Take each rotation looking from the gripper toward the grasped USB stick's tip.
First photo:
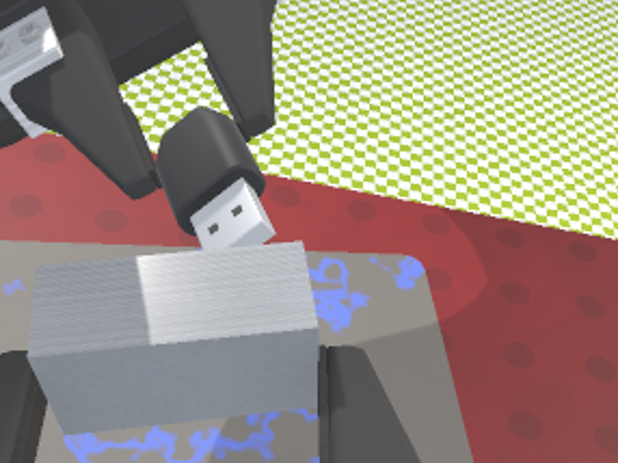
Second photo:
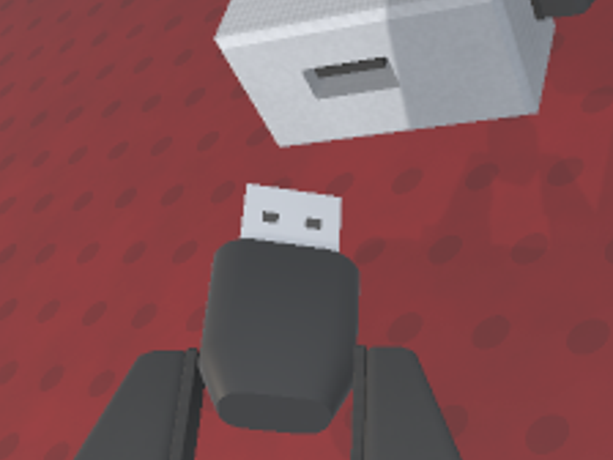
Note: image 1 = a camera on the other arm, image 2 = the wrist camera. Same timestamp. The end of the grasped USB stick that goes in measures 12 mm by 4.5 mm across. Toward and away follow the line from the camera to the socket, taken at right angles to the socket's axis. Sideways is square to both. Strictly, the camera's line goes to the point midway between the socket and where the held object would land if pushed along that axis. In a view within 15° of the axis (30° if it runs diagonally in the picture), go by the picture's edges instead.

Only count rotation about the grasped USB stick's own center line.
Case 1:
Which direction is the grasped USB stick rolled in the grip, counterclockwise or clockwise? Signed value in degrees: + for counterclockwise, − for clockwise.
-12
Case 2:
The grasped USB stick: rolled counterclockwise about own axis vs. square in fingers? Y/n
No
